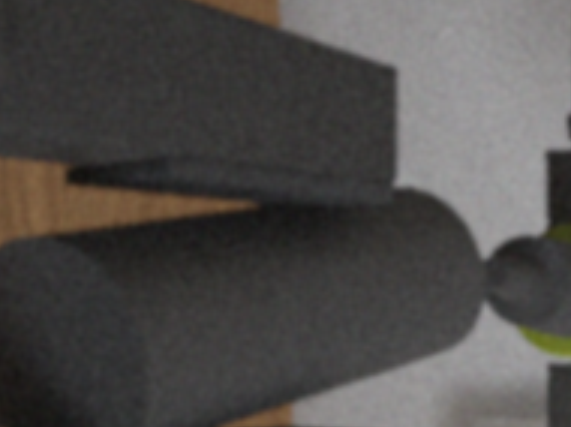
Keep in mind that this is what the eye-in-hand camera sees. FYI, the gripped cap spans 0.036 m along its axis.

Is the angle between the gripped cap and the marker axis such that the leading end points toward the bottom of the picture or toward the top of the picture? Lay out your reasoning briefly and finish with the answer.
Leading end at (414, 271)
30 mm back along its center line: (131, 337)
If it were straight, that would be at (194, 225)
The difference has a component of 124.8 px toward the bottom of the picture
At about 14.34 px/mm, that's 124.8 / 14.34 = 8.7 mm
Its tail end leans asin(8.7 / 30) = 17° that way, so its leading end points toward the top of the picture
Final answer: Up

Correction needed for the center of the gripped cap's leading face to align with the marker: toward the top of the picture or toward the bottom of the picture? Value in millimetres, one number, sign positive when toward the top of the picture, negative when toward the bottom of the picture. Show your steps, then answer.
Leading end at (414, 271), marker at (492, 272)
Gap along the axis ≈ 13.2 mm
Pushed straight on, it lands at (479, 285)
Its miss has a component of 15.2 px toward the bottom of the picture
Scale that way ≈ 9.63 px/mm
Offset = 15.2 / 9.63 = 1.6 mm
Final answer: 1.6

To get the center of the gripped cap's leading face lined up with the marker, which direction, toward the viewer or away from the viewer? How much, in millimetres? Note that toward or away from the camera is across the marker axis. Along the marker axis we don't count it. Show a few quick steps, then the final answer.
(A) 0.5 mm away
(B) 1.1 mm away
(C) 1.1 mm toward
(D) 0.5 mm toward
Leading end at (414, 271), marker at (492, 272)
Gap along the axis ≈ 13.2 mm
Pushed straight on, it lands at (479, 285)
Its miss has a component of 9.9 px away from the viewer
Scale that way ≈ 9.13 px/mm
Offset = 9.9 / 9.13 = 1.1 mm
Final answer: C

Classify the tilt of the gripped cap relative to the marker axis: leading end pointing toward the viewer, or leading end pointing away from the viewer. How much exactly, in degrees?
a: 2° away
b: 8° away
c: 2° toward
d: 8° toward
d

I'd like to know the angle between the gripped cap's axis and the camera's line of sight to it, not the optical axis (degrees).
40
